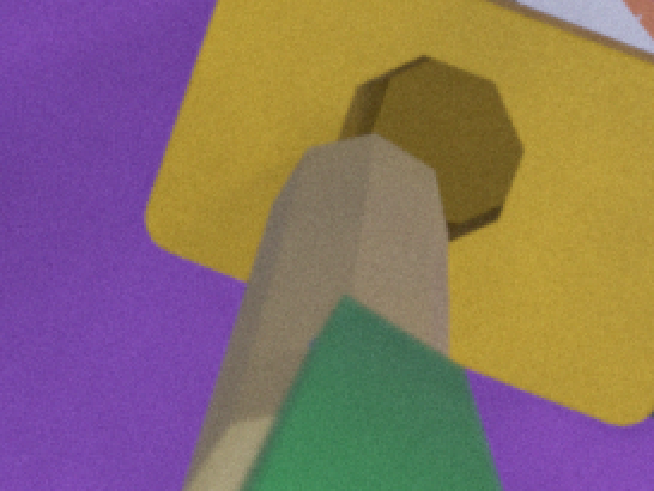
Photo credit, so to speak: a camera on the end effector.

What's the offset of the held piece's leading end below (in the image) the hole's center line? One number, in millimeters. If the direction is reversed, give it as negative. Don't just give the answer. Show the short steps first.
Tip at (360, 217), hole at (427, 153)
Gap along the axis ≈ 3.2 mm
Pushed straight in, it lands at (364, 214)
Its miss has a component of 62.0 px down in the image
Scale that way ≈ 8.01 px/mm
Offset = 62.0 / 8.01 = 7.7 mm
Answer: 7.7
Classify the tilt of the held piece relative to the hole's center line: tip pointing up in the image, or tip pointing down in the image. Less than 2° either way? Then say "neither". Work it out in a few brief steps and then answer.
Tip at (360, 217)
30 mm back along its center line: (350, 283)
If it were straight, that would be at (321, 243)
The difference has a component of 40.5 px down in the image
At about 9.0 px/mm, that's 40.5 / 9.0 = 4.5 mm
Its rear end leans asin(4.5 / 30) = 9° that way, so its tip points up in the image
Answer: up
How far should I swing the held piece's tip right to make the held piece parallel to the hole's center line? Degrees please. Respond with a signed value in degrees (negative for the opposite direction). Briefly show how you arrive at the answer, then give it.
Tip at (360, 217)
30 mm back along its center line: (350, 283)
If it were straight, that would be at (321, 243)
The difference has a component of 28.5 px right
At about 8.94 px/mm, that's 28.5 / 8.94 = 3.2 mm
Its rear end leans asin(3.2 / 30) = 6° that way, so its tip points left
Answer: 6
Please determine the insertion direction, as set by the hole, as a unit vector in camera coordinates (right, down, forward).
[0.13, -0.17, 0.98]
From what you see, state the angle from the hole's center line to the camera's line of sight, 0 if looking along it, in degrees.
8
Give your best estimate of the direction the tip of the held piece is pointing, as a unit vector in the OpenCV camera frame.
[0.02, -0.32, 0.95]
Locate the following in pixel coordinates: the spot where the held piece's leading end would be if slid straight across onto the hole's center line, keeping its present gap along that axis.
(424, 155)
